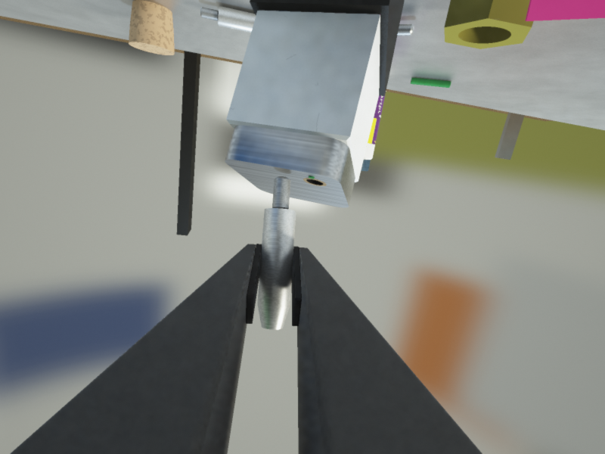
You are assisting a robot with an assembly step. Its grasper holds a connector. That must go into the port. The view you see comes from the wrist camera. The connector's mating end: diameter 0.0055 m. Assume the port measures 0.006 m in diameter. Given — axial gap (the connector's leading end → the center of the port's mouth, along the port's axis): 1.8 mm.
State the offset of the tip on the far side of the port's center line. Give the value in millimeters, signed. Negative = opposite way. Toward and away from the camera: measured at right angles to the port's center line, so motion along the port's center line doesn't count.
-2

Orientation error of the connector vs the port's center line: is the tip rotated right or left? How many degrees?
11 degrees left

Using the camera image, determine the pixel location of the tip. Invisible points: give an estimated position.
[282, 177]

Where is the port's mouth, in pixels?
[314, 182]

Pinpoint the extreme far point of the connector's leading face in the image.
[282, 179]

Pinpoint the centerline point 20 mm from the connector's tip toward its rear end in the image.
[278, 238]

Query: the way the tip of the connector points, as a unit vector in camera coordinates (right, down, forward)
[0.07, -0.99, 0.08]

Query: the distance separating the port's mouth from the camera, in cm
10.9 cm
